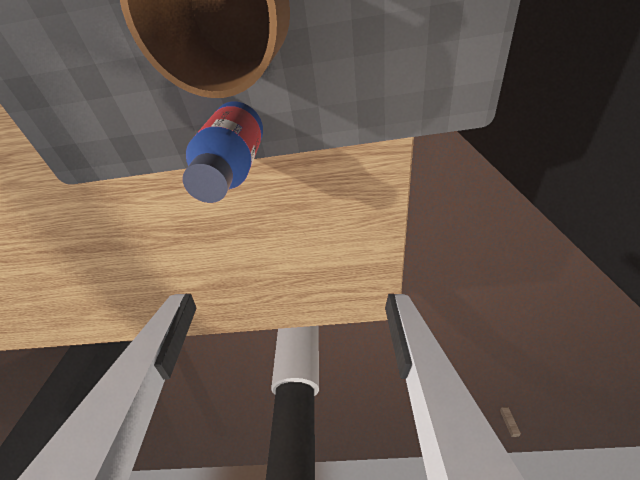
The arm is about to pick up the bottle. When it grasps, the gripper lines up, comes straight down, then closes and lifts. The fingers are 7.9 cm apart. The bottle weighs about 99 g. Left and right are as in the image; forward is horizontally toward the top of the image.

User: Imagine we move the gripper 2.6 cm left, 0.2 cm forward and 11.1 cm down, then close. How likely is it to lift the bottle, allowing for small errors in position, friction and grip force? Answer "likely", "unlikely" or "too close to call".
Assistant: unlikely

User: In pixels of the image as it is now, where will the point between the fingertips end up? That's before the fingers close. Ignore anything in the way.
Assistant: (264, 172)
